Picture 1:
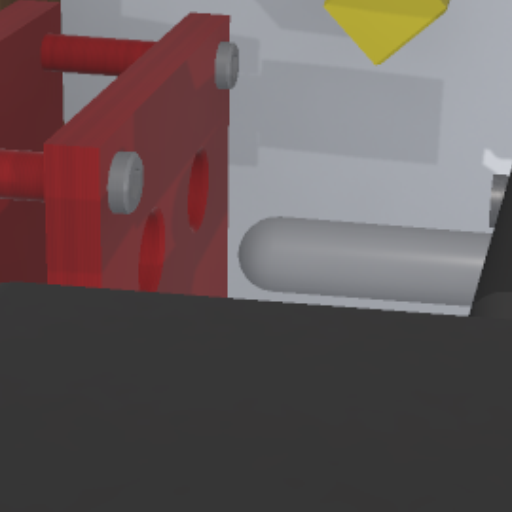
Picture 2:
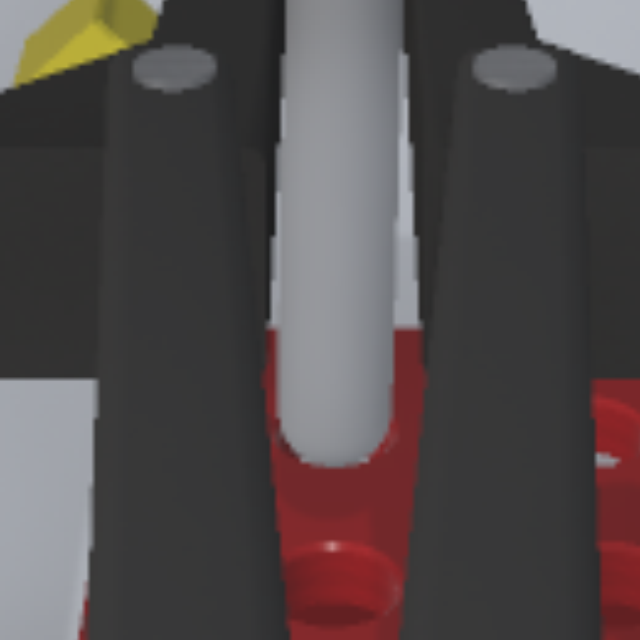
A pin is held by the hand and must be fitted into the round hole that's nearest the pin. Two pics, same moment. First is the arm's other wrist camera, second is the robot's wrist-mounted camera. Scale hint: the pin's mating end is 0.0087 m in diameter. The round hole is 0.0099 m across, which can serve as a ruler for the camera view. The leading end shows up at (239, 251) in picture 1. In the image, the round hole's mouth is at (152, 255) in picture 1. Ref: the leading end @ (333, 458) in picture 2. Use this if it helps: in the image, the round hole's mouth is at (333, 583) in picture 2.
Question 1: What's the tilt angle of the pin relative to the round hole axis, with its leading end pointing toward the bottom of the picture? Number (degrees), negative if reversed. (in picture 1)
-1
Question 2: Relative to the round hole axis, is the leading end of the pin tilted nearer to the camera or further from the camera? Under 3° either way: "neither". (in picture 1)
neither
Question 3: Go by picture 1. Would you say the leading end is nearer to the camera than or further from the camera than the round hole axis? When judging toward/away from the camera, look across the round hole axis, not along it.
Further
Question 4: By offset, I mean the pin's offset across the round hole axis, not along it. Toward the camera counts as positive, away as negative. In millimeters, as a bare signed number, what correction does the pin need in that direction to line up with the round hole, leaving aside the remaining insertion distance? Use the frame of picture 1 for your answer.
2.7
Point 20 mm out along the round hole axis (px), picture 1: (330, 267)
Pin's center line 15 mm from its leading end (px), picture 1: (370, 261)
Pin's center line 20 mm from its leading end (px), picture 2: (339, 220)
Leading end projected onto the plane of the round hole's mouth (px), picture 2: (333, 560)
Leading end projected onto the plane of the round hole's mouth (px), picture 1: (159, 245)
